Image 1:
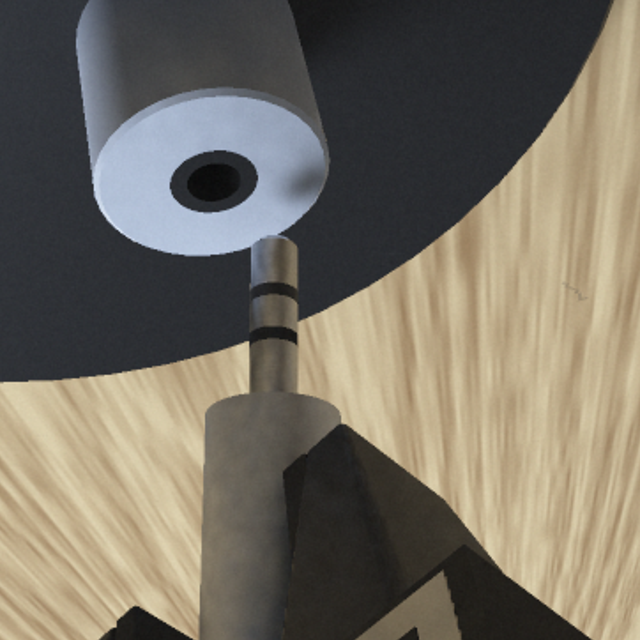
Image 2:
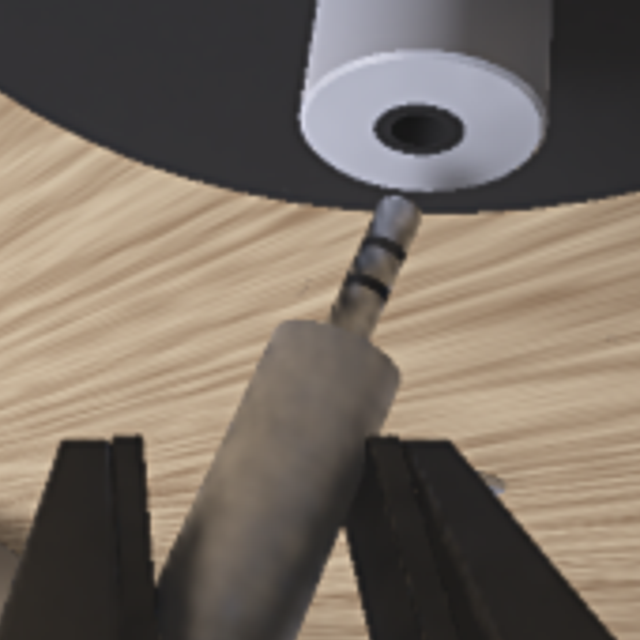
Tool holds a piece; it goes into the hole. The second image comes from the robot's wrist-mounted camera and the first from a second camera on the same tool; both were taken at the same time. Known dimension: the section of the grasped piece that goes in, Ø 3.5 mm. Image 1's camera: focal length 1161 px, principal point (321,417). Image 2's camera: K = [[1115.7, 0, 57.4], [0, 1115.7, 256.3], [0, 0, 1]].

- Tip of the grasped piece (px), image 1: (274,242)
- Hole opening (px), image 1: (214,182)
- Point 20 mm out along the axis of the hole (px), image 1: (258,410)
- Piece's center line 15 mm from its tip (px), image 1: (273,430)
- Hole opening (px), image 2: (418,130)
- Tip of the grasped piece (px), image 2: (402,206)
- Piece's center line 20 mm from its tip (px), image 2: (304,428)
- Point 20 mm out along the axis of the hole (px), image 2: (394,376)
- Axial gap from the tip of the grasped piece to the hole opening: 3.5 mm
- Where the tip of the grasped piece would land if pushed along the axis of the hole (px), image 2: (406,168)
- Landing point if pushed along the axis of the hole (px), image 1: (266,208)
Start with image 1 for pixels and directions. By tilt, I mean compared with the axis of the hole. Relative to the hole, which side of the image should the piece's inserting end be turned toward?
Left
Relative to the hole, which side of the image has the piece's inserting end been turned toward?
Right
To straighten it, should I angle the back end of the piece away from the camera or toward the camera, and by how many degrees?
Toward the camera, 9 degrees
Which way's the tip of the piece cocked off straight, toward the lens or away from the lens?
Toward
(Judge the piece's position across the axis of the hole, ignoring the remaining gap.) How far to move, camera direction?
4.0 mm toward the camera.
